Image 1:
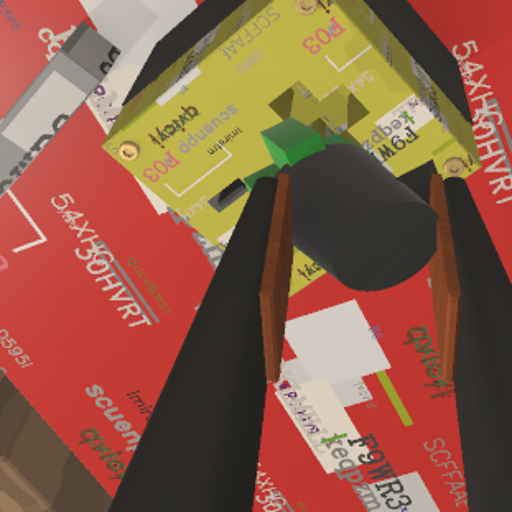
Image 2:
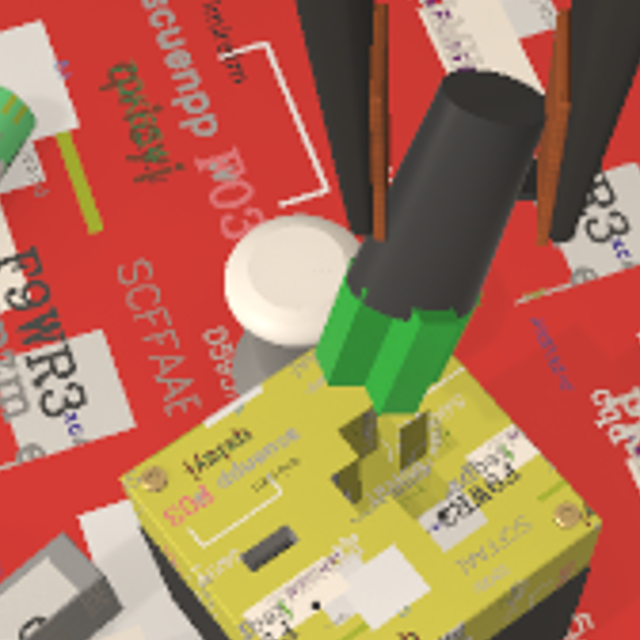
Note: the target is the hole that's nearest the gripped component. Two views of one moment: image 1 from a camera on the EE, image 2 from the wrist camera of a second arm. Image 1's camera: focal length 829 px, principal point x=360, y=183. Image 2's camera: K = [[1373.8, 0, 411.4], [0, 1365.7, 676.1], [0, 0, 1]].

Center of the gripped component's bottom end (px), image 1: x=295, y=169
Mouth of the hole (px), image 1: x=317, y=127
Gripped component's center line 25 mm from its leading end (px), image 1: x=325, y=194
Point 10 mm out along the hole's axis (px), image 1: x=316, y=146
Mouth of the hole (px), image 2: x=395, y=461
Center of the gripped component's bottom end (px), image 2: x=375, y=371
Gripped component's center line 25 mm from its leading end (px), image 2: x=419, y=272
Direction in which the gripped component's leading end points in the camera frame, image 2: [-0.33, 0.54, 0.77]
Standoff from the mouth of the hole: 30 mm
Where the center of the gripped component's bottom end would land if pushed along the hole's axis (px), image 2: x=378, y=441
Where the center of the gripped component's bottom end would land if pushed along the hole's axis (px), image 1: x=303, y=112
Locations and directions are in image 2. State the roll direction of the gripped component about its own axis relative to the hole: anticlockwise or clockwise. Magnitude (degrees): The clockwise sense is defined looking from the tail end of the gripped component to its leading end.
20° clockwise
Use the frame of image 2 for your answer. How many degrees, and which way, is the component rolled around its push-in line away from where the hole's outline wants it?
20° clockwise.
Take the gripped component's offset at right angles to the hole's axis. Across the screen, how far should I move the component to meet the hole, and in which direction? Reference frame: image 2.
3 mm to the right
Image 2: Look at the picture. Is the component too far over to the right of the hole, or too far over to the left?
left
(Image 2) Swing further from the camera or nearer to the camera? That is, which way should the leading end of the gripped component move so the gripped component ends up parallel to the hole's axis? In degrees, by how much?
17° further
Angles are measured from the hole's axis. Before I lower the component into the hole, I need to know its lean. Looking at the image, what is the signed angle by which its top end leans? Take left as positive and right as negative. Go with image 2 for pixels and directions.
-20°
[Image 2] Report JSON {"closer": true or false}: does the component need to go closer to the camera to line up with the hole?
{"closer": true}
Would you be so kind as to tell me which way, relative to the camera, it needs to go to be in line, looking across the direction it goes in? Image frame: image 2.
Toward the camera
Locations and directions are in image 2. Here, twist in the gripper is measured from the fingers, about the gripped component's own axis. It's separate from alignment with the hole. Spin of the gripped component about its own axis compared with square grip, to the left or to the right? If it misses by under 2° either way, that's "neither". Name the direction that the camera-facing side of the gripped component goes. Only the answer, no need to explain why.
Right
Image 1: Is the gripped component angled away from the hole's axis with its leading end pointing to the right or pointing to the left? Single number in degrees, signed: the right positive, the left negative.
-16
